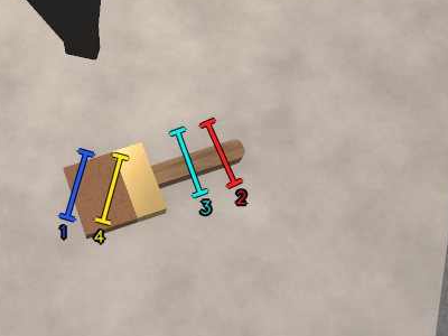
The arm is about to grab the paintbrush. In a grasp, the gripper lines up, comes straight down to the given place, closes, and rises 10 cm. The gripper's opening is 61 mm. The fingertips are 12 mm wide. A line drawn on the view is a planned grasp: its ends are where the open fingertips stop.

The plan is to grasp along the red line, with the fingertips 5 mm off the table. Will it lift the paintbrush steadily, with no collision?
Yes
